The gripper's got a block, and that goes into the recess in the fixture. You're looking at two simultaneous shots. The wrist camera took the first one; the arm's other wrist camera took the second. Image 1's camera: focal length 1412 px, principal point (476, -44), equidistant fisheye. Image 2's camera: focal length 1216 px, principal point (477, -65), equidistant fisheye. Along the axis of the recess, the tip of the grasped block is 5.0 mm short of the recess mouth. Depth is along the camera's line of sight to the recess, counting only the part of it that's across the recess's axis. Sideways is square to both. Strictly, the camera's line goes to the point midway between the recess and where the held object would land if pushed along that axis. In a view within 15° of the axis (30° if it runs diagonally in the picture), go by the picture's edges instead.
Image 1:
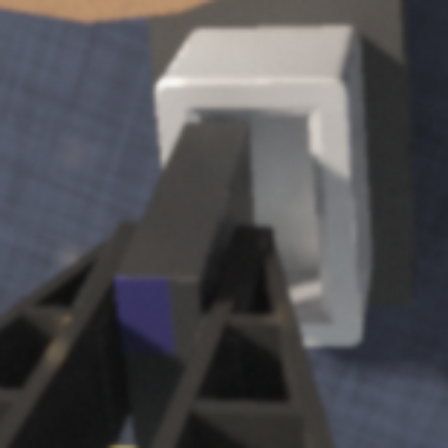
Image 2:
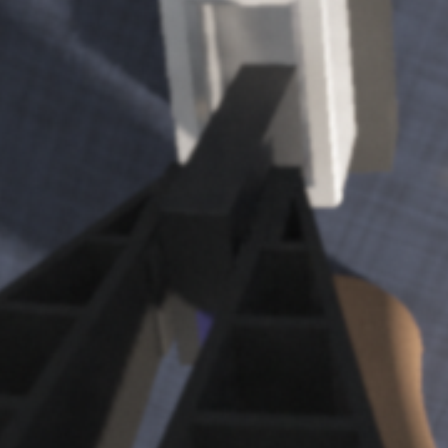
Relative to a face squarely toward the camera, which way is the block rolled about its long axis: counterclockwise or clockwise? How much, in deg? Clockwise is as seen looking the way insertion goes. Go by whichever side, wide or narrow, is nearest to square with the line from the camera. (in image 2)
counterclockwise, 25.3 deg
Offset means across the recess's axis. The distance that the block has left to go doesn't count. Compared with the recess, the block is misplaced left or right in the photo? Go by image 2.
Right
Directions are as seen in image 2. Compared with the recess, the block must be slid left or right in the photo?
Left
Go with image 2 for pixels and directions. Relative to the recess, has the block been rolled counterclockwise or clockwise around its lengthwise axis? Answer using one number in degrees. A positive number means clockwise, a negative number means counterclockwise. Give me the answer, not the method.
1.4
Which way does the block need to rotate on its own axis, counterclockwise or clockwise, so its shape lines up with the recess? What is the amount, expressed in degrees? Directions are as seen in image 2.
counterclockwise, 1.4 deg
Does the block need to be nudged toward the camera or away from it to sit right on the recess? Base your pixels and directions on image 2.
Toward it
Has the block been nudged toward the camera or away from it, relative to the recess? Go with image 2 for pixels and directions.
Away from it
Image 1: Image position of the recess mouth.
(260, 219)
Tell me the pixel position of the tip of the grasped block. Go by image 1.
(221, 202)
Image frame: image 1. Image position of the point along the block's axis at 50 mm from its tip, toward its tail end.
(173, 352)
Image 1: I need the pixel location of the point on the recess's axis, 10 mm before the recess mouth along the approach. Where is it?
(251, 244)
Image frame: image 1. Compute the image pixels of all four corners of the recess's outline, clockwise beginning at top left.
(197, 119), (307, 118), (321, 313), (216, 313)
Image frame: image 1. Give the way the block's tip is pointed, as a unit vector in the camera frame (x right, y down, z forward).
[-0.04, -0.23, 0.97]
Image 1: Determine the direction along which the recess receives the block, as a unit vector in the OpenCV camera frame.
[-0.01, -0.23, 0.97]
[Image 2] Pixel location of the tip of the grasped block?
(274, 131)
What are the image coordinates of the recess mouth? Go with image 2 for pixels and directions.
(249, 95)
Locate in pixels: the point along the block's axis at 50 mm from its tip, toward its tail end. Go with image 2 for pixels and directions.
(212, 271)
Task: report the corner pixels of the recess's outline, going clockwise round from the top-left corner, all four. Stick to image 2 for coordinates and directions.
(194, 8), (289, 7), (304, 178), (213, 177)
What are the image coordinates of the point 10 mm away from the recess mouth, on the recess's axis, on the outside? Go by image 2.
(239, 117)
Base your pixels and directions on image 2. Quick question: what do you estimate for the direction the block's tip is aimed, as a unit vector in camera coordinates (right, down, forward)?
[0.04, -0.28, 0.96]
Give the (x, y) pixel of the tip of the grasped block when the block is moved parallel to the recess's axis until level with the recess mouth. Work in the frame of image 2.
(279, 120)
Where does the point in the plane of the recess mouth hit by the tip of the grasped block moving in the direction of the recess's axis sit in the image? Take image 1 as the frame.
(226, 190)
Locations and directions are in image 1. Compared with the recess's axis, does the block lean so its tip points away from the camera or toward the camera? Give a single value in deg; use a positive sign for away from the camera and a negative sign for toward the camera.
0.7
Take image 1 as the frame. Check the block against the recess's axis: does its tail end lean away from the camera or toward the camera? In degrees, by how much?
toward, 0.7 deg
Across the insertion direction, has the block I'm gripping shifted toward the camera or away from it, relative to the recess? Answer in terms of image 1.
It has shifted toward the camera.
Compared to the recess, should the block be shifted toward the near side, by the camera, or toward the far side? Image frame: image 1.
Toward the far side, 2.7 mm.
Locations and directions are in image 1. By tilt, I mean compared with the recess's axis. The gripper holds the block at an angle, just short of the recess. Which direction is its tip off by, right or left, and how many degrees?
Left, 1.7 degrees
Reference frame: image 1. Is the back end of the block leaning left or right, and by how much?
Right, 1.7°
